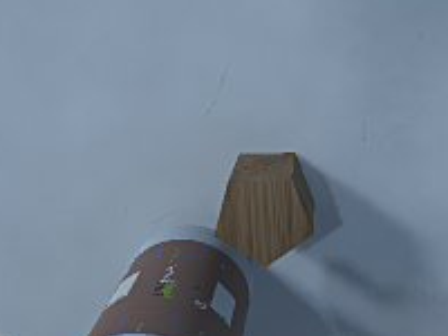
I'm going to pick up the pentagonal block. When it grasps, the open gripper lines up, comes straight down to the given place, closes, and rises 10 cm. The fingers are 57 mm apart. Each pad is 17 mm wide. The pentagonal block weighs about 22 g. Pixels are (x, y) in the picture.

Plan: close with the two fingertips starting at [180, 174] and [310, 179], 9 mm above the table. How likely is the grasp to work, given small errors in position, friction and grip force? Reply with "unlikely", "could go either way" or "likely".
could go either way
